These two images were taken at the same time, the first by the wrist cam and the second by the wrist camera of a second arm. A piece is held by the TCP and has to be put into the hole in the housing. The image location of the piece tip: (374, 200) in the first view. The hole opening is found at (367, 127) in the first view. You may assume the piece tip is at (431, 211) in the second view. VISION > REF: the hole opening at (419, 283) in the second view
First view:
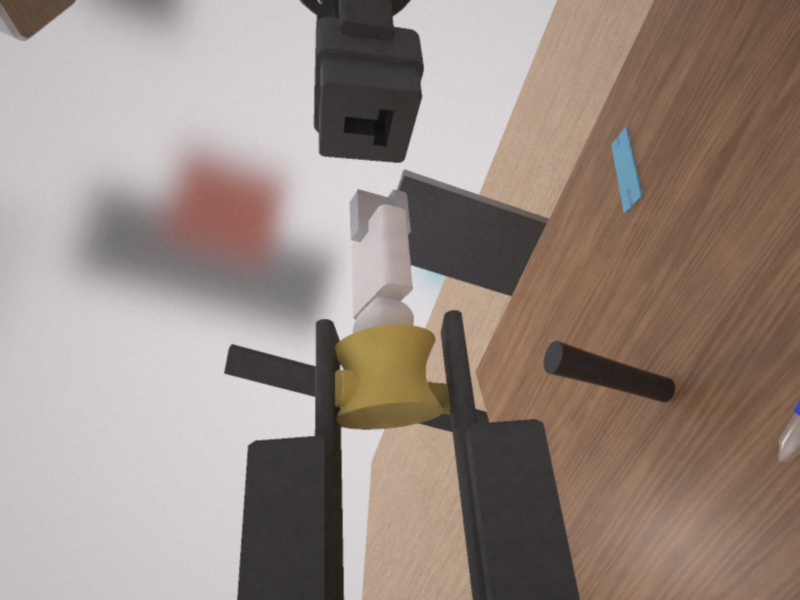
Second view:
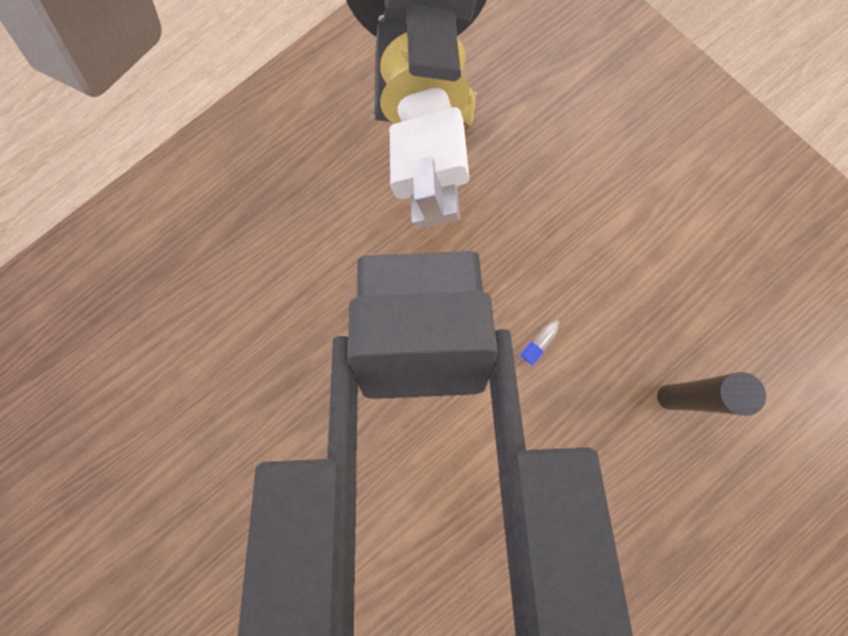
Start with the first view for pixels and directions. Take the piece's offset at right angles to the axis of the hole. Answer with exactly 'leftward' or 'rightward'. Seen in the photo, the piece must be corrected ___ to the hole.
leftward
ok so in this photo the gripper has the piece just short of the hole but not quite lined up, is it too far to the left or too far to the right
too far to the right
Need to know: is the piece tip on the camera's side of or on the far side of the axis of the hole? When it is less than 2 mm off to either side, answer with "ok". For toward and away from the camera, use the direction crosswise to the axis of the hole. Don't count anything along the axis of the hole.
far side
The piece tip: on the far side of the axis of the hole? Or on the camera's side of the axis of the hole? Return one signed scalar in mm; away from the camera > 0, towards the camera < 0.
4
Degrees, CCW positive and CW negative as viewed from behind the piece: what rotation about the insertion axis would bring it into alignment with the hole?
16°
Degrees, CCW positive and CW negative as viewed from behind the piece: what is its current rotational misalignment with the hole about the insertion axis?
-16°
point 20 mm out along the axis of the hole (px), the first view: (370, 181)
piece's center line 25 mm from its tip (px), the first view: (379, 280)
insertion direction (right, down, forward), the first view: [-0.07, -0.90, 0.43]
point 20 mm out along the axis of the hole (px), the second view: (416, 217)
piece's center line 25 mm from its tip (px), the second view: (427, 142)
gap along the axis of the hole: 23 mm
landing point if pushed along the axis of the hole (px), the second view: (435, 286)
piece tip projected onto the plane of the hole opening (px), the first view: (371, 138)
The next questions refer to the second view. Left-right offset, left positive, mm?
-4 mm
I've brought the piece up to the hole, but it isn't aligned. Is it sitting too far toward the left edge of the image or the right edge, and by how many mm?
The right edge, 4 mm
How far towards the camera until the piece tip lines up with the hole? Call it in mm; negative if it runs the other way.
2
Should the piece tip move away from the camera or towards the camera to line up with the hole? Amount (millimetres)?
2 mm towards
